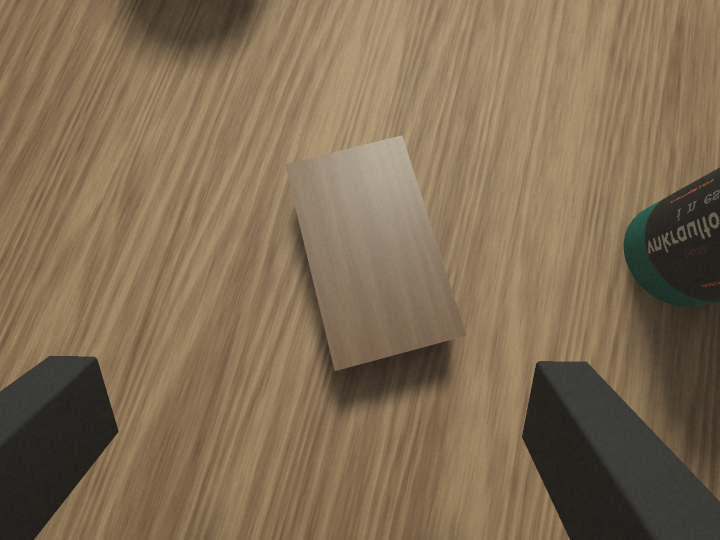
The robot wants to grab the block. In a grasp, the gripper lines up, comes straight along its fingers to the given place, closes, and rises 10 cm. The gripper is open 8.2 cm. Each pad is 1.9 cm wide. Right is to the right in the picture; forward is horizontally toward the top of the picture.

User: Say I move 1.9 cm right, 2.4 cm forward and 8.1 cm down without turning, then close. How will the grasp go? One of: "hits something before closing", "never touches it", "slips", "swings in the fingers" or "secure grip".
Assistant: secure grip

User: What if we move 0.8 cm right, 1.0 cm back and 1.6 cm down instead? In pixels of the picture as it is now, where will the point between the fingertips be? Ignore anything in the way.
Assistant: (358, 440)

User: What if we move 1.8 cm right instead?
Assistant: (410, 399)
